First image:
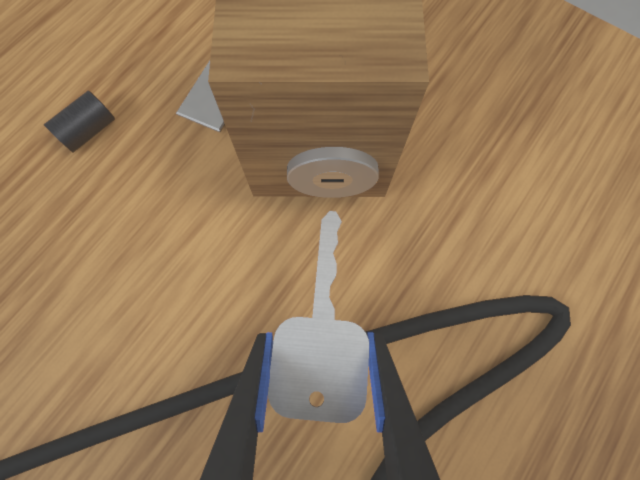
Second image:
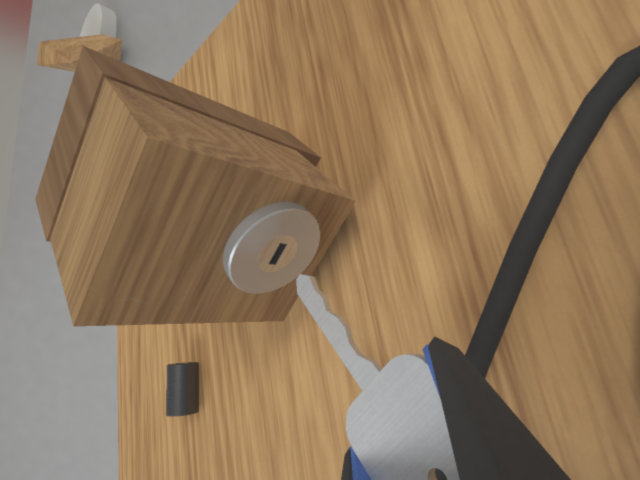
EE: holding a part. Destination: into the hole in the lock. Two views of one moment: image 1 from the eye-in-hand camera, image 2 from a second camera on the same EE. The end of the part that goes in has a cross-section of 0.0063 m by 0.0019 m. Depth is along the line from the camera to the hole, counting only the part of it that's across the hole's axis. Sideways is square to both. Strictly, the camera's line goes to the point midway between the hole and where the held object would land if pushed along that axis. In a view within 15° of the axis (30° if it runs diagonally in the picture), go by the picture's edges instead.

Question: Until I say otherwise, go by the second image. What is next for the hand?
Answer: Swing the part's rear end 4° right and 3° to the near side, pivoting on its tip. Move the part 0.7 mm left and 1.2 mm to the near side. Then slide it straight in.
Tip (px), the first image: [332, 212]
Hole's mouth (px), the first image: [332, 180]
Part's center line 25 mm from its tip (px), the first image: [325, 294]
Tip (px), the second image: [300, 277]
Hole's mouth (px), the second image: [277, 254]
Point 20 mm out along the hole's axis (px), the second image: [318, 302]
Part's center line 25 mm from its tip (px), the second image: [354, 354]
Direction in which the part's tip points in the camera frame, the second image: [-0.51, -0.63, 0.58]
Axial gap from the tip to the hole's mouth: 9.9 mm
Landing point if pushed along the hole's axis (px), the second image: [281, 254]
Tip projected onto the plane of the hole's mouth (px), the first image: [332, 182]
